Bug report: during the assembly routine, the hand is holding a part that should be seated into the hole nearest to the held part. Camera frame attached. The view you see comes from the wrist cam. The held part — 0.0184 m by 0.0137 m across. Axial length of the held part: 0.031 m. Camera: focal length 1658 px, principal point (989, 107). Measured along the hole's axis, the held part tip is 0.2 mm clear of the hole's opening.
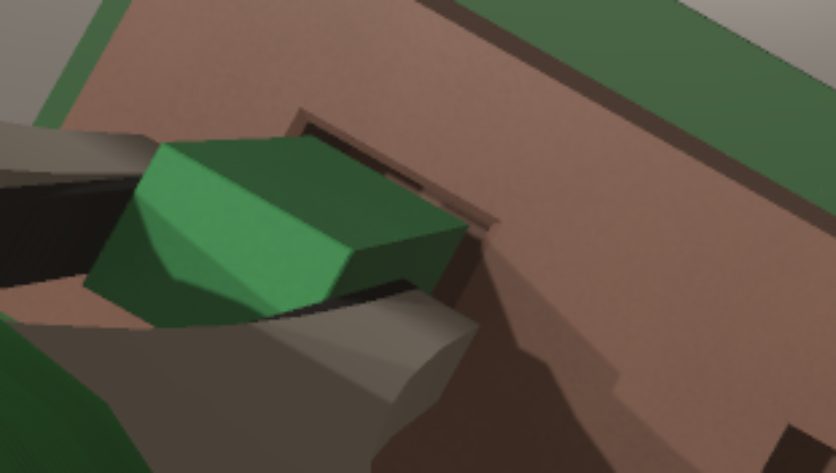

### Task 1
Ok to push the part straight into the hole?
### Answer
Yes. It's lined up and straight, so guide it straight in.
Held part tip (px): (358, 239)
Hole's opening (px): (355, 245)
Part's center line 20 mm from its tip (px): (273, 256)
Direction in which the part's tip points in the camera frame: [0.00, 0.00, 1.00]
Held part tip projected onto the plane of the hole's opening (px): (359, 238)
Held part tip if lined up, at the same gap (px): (355, 245)
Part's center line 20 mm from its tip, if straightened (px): (273, 256)
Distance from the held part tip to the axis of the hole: 0.8 mm
